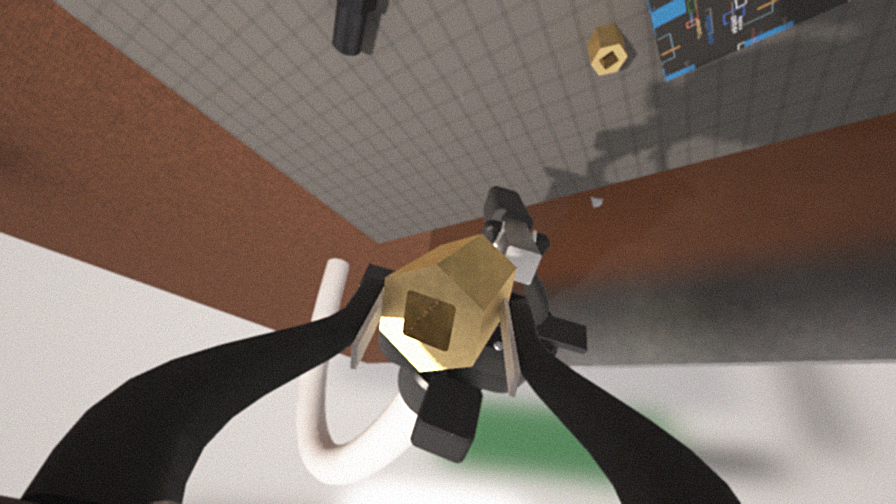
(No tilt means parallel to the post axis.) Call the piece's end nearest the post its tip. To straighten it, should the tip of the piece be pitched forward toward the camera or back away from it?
The tip should be pitched forward toward the camera.
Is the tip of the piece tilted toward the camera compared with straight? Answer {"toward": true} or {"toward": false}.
{"toward": false}
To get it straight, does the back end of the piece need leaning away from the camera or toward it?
Away from the camera
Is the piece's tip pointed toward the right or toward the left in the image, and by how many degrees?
Toward the right, 18°
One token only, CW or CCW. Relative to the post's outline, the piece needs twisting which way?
CW
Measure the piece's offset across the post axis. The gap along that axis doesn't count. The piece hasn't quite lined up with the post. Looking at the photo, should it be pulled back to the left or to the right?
It should be pulled back to the right.
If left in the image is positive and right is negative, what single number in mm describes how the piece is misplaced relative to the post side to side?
+16 mm
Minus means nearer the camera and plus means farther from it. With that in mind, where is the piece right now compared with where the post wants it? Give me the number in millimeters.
-5 mm
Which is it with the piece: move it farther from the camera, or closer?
Move it farther from the camera, 5 mm.
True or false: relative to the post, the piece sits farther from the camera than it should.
False
